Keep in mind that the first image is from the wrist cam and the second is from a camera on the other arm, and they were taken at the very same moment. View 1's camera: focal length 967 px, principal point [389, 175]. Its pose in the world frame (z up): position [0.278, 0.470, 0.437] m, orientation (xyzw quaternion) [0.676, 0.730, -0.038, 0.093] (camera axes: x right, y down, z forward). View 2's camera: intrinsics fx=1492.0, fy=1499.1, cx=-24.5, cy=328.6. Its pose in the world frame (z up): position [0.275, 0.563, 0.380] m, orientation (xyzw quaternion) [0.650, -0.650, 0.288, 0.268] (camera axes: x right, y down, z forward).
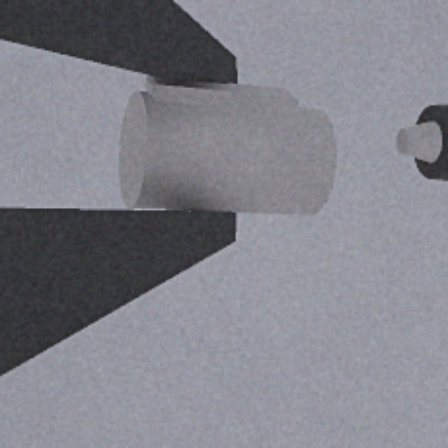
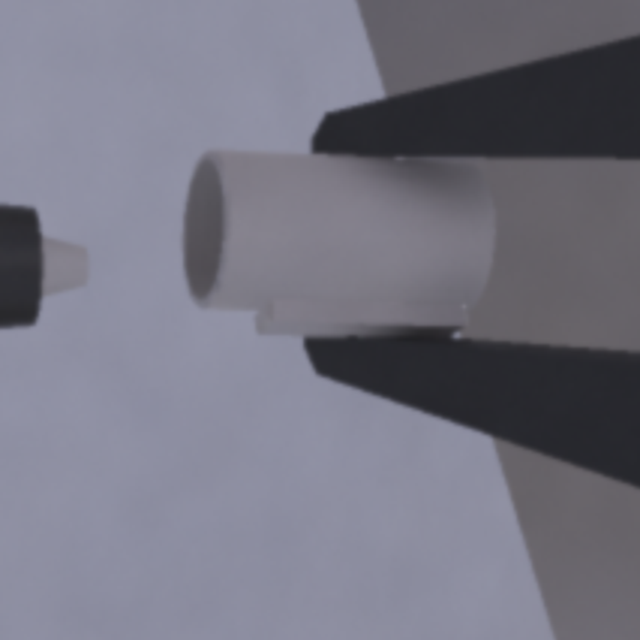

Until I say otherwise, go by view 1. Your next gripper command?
Tilt the gripped component's tail end 2 degrees toward the bottom of the picture, pivoting on its leading end. Shift the gripped component 0.0040 m toward the top of the picture and 0.0039 m nearer to the camera. Then push it straight on.
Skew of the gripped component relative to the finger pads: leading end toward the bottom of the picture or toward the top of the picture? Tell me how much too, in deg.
2 degrees down
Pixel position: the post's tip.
[402, 140]
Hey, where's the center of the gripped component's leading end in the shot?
[314, 162]
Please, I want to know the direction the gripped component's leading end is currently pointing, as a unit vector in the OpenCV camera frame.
[0.88, 0.06, 0.47]
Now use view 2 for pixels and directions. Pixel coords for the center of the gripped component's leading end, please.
[203, 229]
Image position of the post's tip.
[84, 266]
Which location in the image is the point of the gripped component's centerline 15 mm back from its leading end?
[335, 234]
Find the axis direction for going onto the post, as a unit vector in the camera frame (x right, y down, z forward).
[-0.99, 0.01, -0.13]
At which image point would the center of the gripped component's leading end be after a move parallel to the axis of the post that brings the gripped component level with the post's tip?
[77, 229]
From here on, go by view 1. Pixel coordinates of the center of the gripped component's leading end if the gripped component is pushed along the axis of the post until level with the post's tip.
[390, 164]
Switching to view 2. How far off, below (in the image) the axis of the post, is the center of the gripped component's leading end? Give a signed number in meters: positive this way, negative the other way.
-0.0039
